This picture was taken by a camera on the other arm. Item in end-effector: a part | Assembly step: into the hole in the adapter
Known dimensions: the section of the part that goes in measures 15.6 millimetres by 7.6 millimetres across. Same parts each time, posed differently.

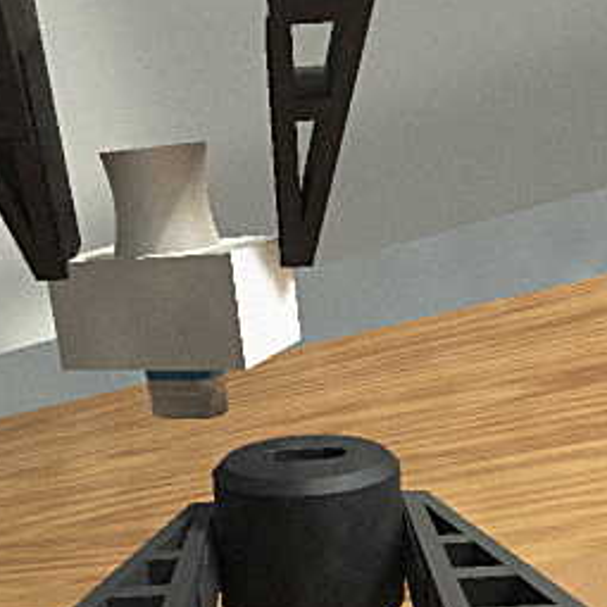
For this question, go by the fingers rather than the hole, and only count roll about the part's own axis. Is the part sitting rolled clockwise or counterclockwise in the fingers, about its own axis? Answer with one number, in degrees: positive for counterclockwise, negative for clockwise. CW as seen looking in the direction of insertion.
-25
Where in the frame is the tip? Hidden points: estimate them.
(190, 412)
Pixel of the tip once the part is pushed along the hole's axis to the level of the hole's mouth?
(194, 461)

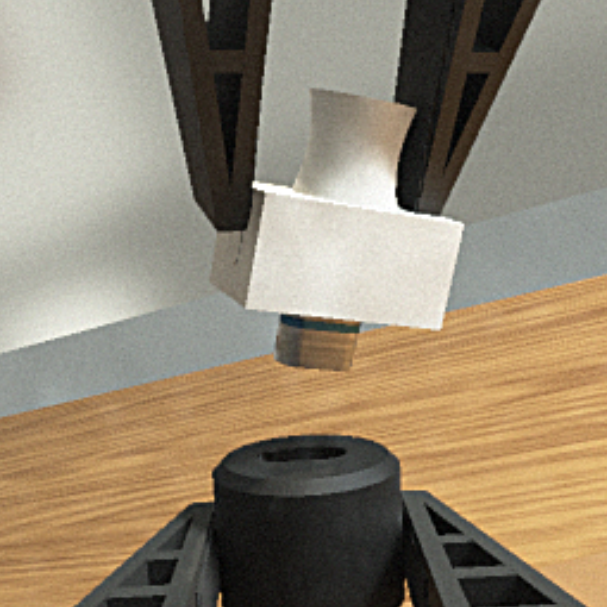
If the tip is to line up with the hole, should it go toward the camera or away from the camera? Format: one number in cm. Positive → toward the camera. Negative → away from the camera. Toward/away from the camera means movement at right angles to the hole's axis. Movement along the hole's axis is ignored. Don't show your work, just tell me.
+0.1
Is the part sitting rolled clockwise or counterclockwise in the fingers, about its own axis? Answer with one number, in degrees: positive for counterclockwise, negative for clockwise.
-2
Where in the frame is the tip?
(312, 364)
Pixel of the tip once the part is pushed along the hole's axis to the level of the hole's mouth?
(317, 452)

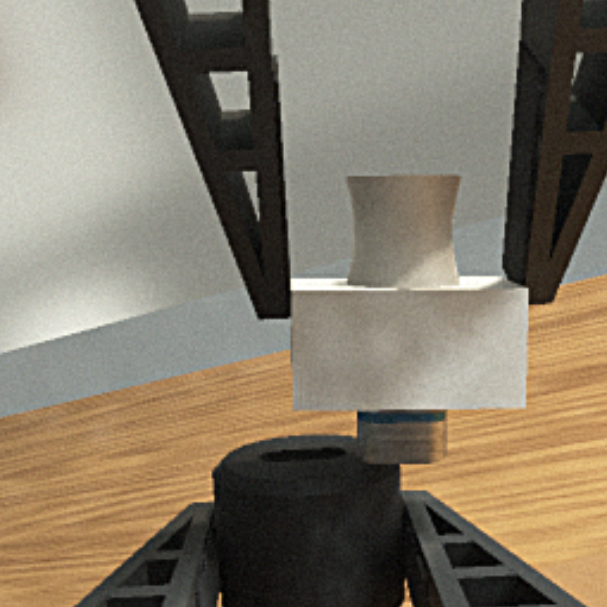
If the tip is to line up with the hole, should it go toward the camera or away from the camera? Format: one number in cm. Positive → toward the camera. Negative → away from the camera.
-1.2
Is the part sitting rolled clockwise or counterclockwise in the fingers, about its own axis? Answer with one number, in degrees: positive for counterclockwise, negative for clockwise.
0
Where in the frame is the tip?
(401, 458)
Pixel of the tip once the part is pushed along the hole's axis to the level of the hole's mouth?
(401, 467)

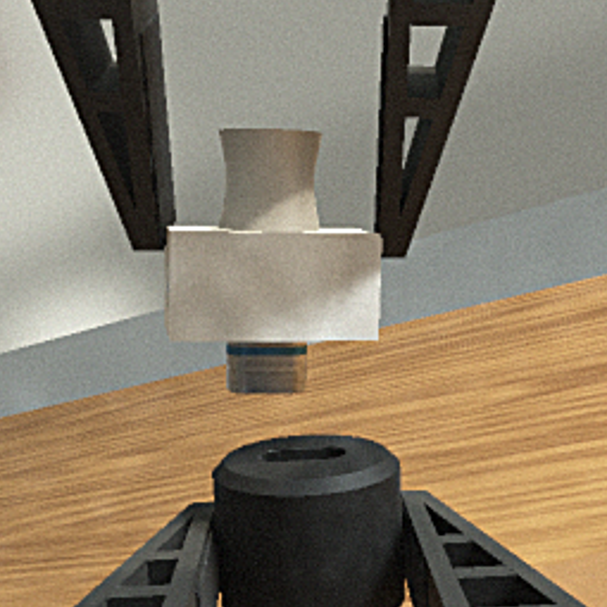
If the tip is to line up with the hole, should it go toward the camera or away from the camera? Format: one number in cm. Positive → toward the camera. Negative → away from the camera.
+0.6
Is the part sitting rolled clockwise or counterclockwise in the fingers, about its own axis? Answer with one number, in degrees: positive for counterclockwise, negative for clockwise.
+14
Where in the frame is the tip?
(266, 389)
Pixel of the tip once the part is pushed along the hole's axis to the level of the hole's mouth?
(270, 447)

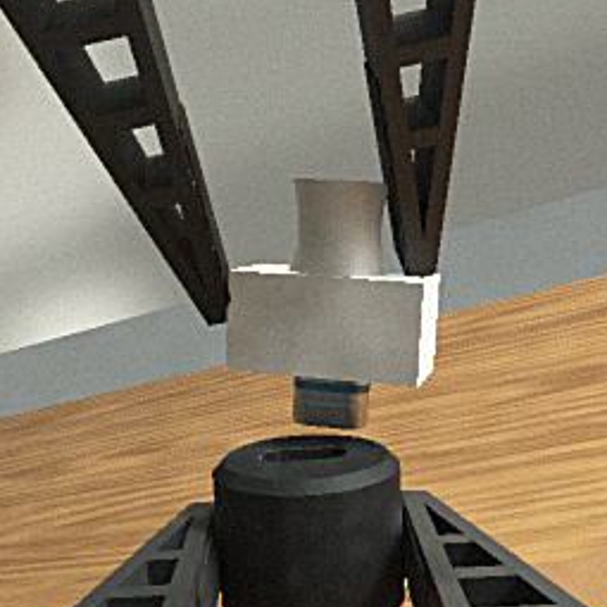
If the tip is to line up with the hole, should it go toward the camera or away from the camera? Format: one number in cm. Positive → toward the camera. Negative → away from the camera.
+1.5
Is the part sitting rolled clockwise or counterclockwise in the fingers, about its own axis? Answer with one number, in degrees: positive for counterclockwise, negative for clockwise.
-15
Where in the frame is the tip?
(329, 423)
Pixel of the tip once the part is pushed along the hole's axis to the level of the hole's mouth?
(330, 433)

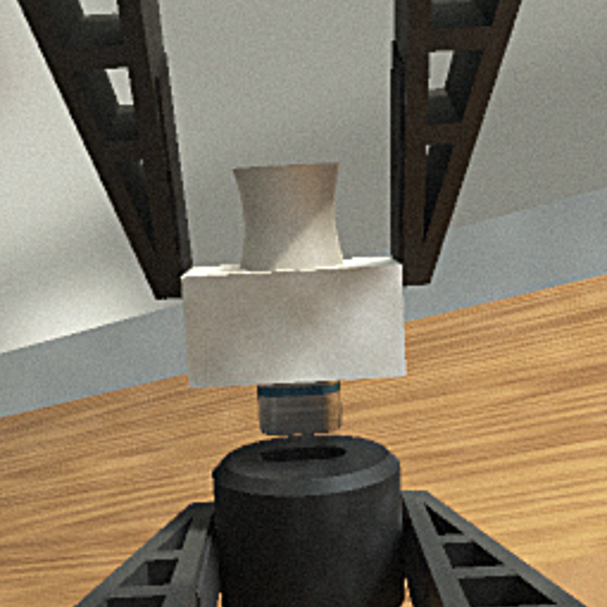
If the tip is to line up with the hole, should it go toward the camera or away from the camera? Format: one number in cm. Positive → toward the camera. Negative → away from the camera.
0.0
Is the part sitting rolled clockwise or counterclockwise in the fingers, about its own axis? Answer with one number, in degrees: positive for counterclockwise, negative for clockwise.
0
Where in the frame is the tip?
(300, 429)
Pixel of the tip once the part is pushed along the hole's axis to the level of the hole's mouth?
(302, 453)

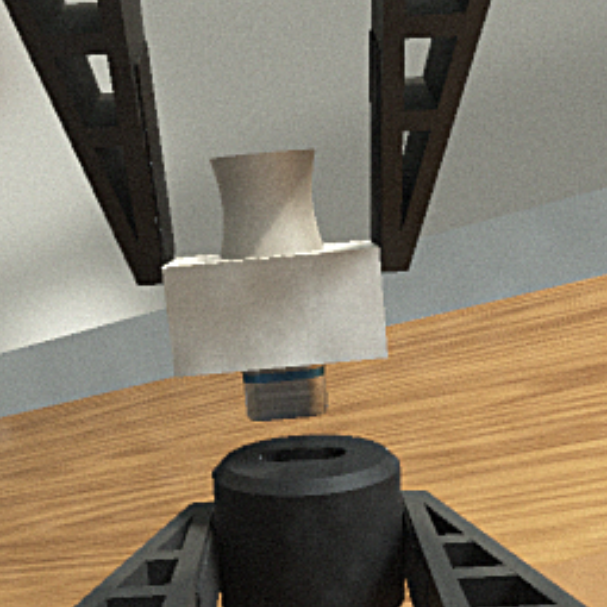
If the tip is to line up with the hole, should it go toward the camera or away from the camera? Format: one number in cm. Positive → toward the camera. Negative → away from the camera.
+0.3
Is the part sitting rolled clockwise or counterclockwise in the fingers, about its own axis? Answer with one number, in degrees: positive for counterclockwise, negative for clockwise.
0
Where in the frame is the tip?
(287, 414)
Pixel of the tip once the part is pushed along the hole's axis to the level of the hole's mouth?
(289, 450)

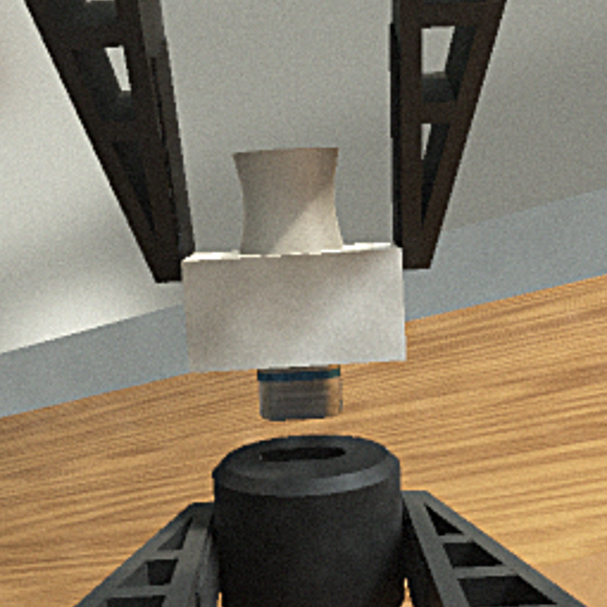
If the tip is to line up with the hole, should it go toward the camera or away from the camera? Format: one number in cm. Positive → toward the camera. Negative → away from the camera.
0.0
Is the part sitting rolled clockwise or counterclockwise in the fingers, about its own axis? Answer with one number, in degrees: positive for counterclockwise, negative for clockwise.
+3
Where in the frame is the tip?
(301, 415)
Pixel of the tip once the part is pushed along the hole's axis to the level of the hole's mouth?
(303, 453)
